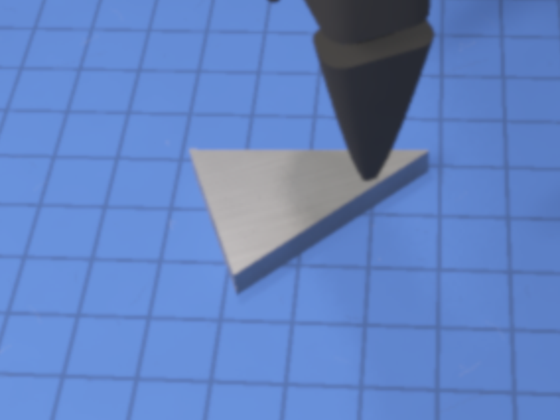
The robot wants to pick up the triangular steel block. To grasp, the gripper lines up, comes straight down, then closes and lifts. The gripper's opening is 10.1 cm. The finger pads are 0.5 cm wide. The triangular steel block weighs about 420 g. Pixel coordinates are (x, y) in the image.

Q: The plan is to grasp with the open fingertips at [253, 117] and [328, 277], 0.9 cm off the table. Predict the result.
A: It's held firmly, and lifts cleanly.
